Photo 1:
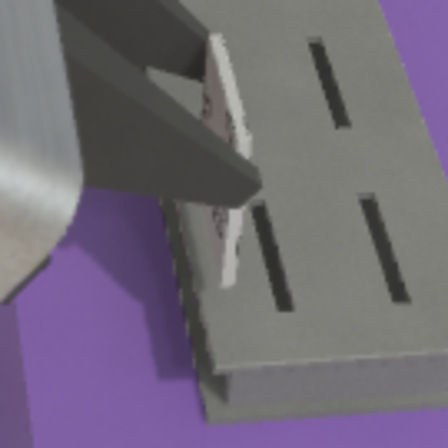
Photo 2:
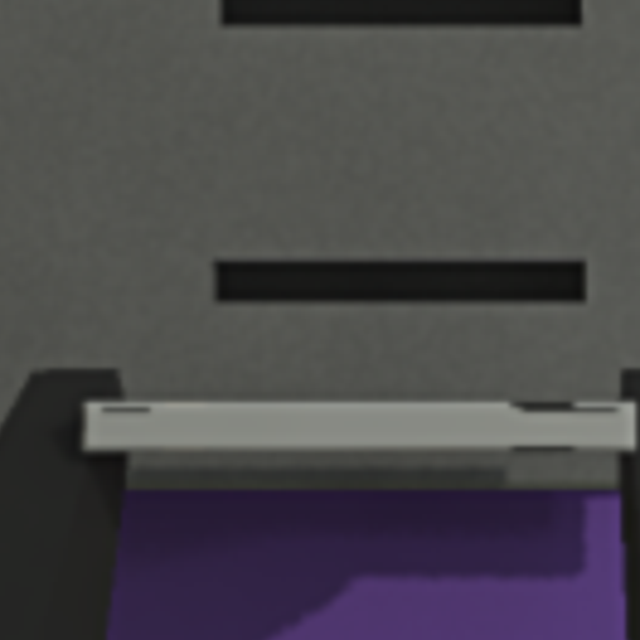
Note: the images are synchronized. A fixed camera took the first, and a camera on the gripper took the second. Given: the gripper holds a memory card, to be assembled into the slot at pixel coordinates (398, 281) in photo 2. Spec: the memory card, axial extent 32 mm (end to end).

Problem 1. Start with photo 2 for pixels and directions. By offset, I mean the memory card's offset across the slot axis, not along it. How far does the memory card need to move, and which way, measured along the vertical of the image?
10.0 mm toward the top
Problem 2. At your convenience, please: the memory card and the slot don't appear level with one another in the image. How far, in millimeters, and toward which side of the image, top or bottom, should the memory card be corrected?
Toward the top, 10.0 mm
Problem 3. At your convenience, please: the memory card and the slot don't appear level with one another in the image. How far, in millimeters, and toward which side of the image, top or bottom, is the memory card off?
Toward the bottom, 10.0 mm
